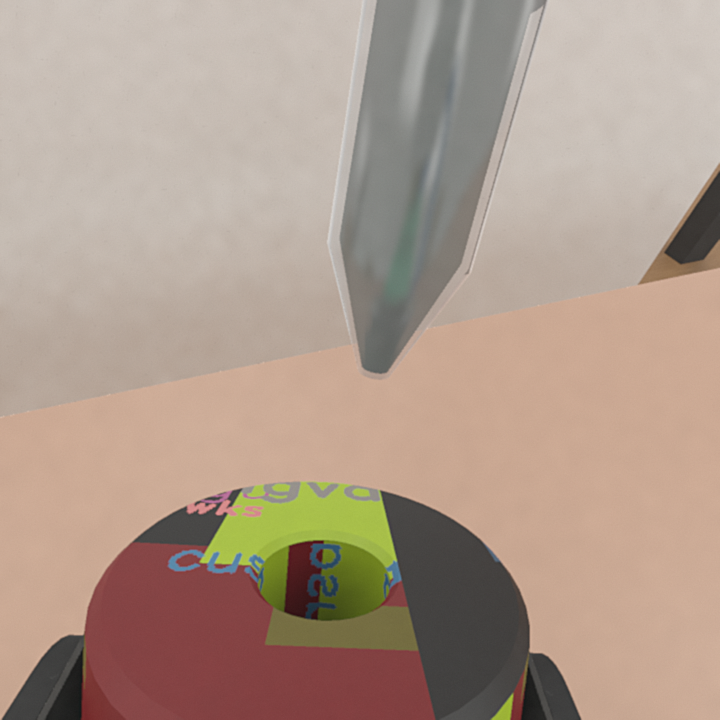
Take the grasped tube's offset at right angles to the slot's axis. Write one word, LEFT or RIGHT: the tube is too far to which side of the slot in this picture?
RIGHT

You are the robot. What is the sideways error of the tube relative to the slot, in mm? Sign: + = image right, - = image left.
+4.8 mm

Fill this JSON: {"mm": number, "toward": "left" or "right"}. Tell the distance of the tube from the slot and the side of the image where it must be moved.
{"mm": 4.8, "toward": "left"}

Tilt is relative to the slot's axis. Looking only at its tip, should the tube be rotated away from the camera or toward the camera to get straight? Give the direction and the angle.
Toward the camera, 18°

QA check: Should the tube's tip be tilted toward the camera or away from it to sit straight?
The tip should be tilted 18° toward the camera.

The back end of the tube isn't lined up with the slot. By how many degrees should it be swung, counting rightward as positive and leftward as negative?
-6°

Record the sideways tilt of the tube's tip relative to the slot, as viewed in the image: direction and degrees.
Left, 6°

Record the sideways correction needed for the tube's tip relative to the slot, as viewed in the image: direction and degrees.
Right, 6°

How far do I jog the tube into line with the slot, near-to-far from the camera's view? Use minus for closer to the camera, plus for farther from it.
-1.8 mm

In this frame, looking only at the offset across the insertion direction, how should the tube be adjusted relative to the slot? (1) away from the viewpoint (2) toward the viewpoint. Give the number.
2
